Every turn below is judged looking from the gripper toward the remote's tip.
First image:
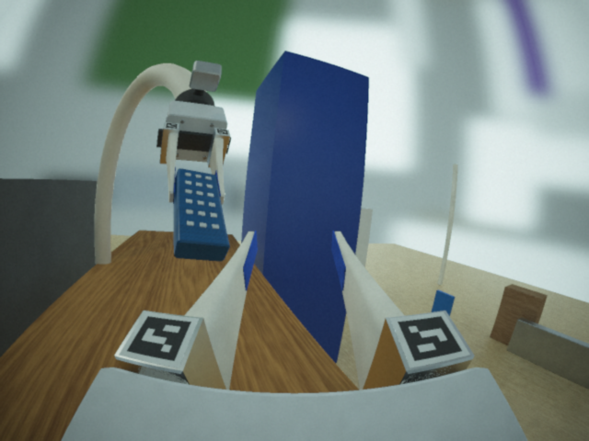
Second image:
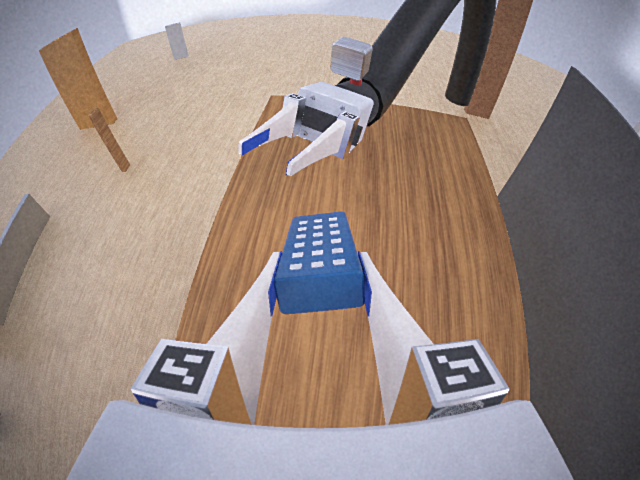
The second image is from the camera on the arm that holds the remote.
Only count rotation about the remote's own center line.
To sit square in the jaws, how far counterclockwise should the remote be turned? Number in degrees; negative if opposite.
-6.8
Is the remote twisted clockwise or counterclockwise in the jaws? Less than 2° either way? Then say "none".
counterclockwise
